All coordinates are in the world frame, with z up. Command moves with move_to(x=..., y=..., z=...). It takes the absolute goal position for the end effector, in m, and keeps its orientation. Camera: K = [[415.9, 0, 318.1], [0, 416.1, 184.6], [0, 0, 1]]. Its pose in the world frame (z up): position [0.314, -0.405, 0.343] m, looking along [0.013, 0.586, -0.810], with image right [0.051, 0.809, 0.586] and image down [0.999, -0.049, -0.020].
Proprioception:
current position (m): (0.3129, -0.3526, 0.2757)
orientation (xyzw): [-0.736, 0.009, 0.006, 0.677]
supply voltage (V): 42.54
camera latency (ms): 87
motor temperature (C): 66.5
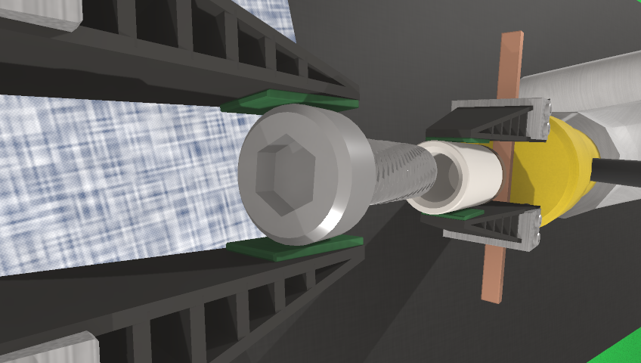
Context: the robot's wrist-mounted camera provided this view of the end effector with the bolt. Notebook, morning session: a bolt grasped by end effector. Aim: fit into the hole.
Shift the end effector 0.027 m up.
move_to(x=0.3129, y=-0.3526, z=0.3027)

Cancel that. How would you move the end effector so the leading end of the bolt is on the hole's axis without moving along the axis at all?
move_to(x=0.3153, y=-0.3535, z=0.2723)
